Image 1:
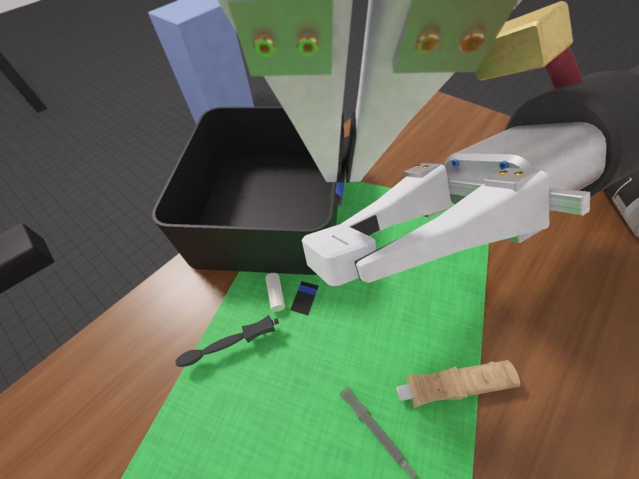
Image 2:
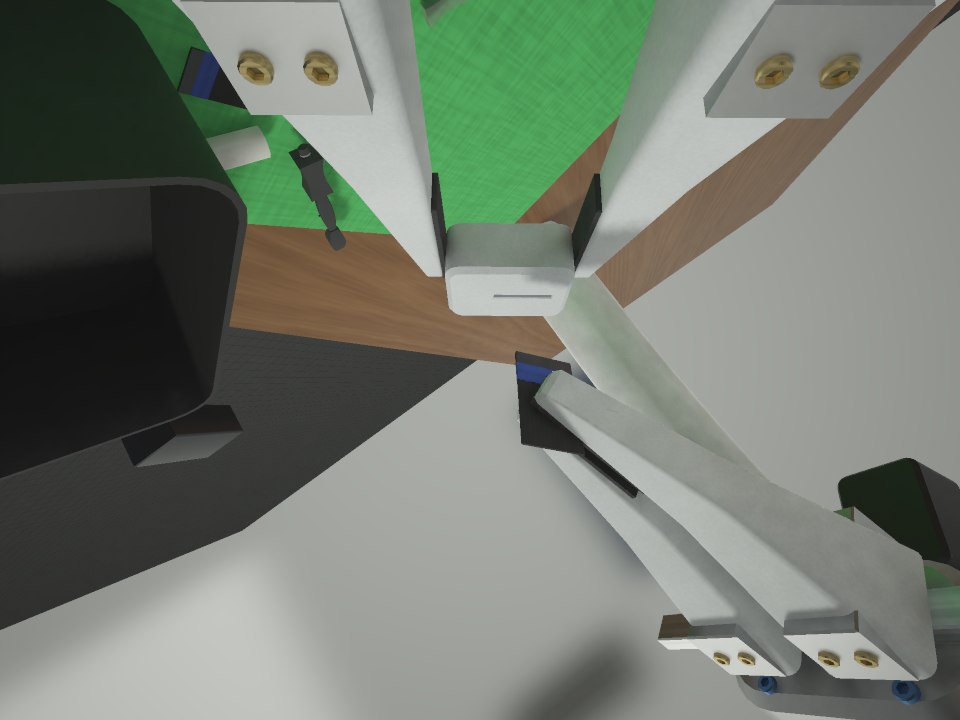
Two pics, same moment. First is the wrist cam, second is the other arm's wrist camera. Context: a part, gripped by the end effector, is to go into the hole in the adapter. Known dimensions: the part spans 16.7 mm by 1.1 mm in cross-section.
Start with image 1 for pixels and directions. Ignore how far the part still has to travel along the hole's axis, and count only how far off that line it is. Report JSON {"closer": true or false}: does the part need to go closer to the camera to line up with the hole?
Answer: {"closer": false}

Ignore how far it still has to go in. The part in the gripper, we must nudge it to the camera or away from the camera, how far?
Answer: Away from the camera, 5 mm.

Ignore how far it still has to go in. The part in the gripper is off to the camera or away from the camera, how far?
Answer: To the camera, 5 mm.

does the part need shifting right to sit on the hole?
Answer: no

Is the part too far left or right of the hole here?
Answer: right

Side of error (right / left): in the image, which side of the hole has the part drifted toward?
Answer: Right

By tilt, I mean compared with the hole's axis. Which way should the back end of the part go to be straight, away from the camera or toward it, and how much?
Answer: Toward the camera, 7 degrees.

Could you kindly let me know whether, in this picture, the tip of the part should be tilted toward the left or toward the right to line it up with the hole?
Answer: The tip should be tilted toward the right.

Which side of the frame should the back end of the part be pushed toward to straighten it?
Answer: Left

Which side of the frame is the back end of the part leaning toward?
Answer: Right
